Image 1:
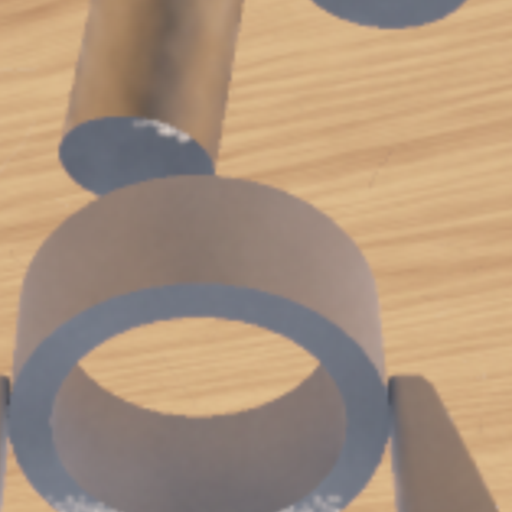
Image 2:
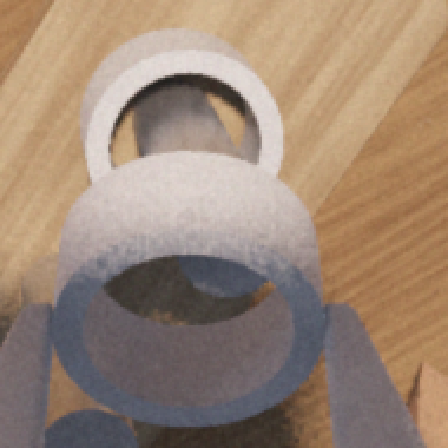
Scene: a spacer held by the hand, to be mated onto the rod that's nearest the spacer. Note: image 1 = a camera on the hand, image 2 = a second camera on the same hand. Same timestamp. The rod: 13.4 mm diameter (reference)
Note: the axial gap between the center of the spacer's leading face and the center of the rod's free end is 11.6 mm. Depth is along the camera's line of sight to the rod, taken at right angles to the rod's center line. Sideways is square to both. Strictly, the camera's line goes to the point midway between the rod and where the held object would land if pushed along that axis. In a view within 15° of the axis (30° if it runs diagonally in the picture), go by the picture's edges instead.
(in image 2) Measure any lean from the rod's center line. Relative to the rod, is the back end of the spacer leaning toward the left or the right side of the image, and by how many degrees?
Toward the left side, 14 degrees
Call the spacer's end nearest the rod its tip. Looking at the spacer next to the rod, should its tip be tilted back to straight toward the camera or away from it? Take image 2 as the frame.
Its tip should be tilted back away from the camera.
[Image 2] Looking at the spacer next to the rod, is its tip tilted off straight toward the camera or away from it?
Its tip is tilted off toward the camera.
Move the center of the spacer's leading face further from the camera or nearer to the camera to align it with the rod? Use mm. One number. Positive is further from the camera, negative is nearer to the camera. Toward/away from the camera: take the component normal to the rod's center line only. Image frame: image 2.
6.7
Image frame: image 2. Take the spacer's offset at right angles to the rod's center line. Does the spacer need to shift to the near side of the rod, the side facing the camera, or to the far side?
far
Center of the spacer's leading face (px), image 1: (198, 316)
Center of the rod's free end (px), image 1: (136, 163)
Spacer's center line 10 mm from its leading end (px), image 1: (198, 397)
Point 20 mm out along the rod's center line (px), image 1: (97, 365)
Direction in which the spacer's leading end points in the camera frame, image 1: [0.00, -0.68, 0.73]
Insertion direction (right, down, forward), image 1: [0.14, -0.87, 0.48]
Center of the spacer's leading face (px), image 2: (188, 253)
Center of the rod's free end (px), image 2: (230, 248)
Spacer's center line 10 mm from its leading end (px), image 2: (188, 311)
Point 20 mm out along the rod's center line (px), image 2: (259, 314)
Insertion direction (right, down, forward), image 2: [-0.14, -0.41, 0.90]
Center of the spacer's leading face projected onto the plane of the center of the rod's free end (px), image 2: (175, 218)
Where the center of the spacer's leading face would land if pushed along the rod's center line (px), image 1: (217, 202)
